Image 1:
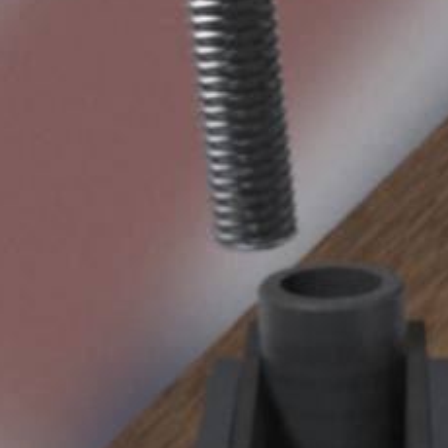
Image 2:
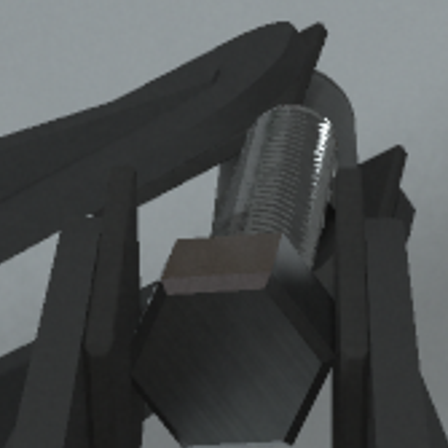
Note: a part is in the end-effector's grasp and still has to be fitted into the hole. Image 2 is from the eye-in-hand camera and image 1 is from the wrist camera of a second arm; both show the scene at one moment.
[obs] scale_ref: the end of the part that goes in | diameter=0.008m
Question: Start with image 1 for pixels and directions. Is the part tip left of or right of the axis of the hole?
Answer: left

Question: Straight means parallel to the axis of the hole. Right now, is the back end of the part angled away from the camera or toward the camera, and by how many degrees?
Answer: Toward the camera, 4 degrees

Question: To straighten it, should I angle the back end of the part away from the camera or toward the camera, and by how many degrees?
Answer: Away from the camera, 4 degrees

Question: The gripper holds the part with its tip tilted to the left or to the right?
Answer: The tip is tilted to the right.

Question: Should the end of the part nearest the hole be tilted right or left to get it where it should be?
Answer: left

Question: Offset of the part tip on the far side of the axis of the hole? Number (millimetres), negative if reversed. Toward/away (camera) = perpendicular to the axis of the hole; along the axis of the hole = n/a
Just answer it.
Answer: +5.4
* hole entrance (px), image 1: (331, 282)
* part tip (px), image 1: (255, 237)
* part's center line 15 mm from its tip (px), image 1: (238, 72)
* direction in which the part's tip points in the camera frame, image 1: [0.06, 0.89, 0.46]
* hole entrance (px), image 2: (287, 230)
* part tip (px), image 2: (293, 147)
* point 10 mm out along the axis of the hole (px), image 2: (285, 274)
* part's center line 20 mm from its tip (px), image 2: (266, 235)
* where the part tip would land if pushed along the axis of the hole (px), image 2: (293, 136)
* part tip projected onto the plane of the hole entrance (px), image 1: (257, 266)
